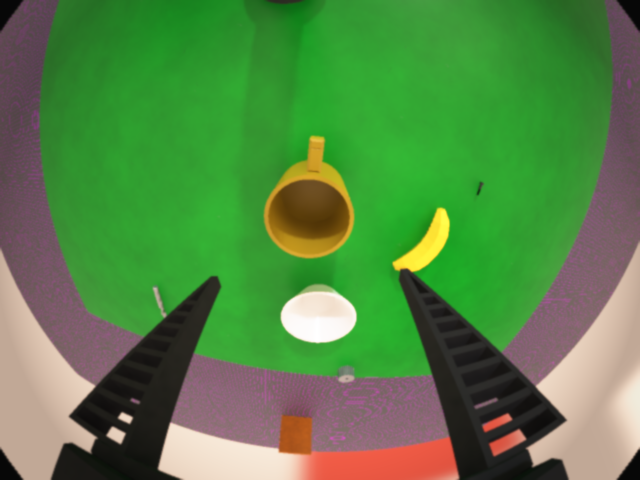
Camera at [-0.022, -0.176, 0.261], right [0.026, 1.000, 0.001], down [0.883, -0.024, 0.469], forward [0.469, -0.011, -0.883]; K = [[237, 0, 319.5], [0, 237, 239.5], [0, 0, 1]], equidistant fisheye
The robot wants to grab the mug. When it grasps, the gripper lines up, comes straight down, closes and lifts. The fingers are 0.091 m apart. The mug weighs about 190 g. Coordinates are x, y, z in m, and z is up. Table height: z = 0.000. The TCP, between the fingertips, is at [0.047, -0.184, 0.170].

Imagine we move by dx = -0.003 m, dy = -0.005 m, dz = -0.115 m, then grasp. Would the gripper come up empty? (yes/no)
no

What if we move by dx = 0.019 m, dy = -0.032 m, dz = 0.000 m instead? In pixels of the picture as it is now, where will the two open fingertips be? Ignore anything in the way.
[182, 305] and [335, 306]

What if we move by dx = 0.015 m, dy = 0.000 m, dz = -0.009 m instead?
[231, 292] and [390, 286]

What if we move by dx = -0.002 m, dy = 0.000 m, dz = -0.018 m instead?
[228, 259] and [391, 252]

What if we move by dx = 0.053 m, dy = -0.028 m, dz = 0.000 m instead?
[205, 341] and [339, 344]

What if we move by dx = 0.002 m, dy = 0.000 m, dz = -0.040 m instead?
[241, 247] and [381, 240]

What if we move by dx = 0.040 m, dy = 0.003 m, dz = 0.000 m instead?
[242, 332] and [392, 327]

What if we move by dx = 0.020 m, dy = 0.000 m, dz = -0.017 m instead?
[236, 290] and [386, 284]
